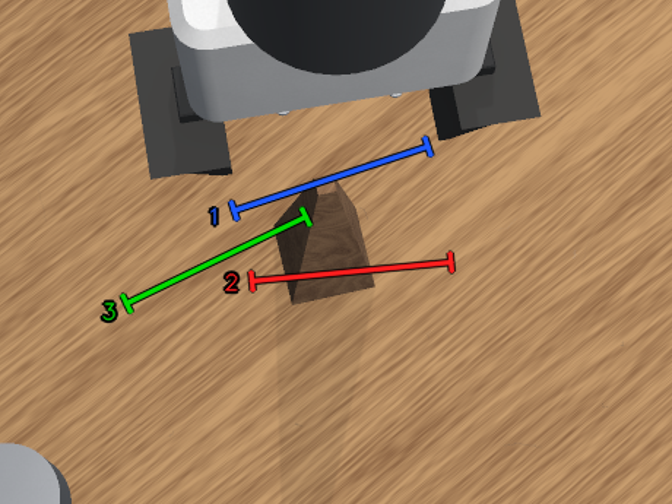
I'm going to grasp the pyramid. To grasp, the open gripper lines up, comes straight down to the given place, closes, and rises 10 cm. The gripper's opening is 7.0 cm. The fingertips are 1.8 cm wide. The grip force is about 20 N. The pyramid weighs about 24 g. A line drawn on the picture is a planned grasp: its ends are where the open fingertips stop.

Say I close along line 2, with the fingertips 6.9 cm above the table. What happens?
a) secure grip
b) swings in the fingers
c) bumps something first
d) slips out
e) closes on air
e
